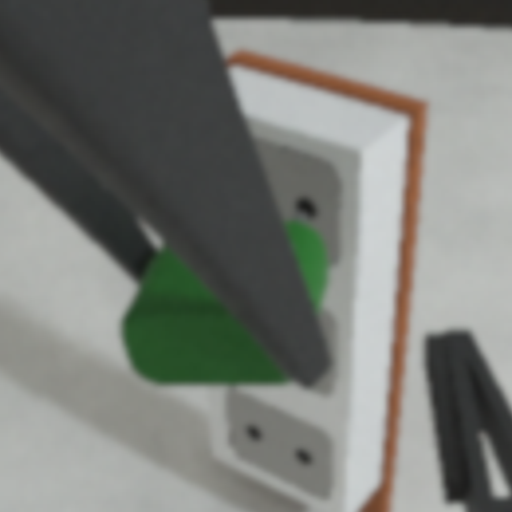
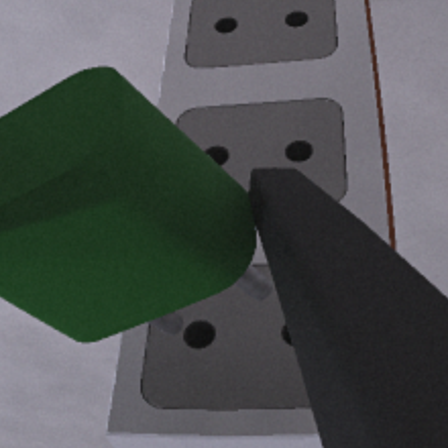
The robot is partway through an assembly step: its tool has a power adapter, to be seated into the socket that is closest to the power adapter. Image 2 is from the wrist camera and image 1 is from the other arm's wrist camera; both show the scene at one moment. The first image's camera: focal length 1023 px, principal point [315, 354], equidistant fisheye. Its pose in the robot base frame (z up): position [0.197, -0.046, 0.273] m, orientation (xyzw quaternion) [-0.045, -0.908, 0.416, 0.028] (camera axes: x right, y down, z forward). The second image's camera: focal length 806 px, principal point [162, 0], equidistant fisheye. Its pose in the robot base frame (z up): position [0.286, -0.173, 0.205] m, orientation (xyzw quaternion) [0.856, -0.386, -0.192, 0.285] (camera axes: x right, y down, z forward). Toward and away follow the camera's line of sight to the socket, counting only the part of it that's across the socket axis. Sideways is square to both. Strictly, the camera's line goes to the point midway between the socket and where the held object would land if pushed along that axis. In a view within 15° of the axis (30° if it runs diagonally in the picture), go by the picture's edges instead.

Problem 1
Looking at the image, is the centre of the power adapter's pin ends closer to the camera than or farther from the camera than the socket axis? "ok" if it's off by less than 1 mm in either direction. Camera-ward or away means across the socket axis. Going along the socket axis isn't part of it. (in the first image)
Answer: Closer
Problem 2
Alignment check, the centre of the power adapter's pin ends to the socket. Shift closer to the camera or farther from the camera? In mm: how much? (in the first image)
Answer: 3.1 mm farther
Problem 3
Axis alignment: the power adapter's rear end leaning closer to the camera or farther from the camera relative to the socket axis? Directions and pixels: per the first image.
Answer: Closer
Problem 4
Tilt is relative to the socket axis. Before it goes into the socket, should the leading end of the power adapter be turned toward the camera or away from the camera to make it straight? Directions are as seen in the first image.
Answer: toward
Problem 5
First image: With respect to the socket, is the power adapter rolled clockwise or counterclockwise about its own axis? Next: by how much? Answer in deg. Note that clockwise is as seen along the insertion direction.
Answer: 10 degrees counterclockwise
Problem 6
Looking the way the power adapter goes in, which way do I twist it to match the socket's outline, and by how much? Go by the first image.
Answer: Clockwise, 10°
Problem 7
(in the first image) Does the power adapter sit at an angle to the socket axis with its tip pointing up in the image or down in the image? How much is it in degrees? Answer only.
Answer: 15 degrees up
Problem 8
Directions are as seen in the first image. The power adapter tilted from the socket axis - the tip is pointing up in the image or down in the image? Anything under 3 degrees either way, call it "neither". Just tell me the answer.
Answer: Up
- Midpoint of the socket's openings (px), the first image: [275, 197]
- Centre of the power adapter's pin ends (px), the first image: [262, 220]
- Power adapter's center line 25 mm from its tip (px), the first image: [240, 274]
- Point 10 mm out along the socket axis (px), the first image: [252, 214]
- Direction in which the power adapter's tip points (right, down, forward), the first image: [0.16, -0.60, 0.79]
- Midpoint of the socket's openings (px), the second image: [248, 333]
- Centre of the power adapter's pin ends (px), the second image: [218, 309]
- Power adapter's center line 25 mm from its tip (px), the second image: [133, 250]
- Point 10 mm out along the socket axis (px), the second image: [241, 309]
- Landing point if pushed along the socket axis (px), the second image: [227, 336]
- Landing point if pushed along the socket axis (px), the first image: [288, 200]
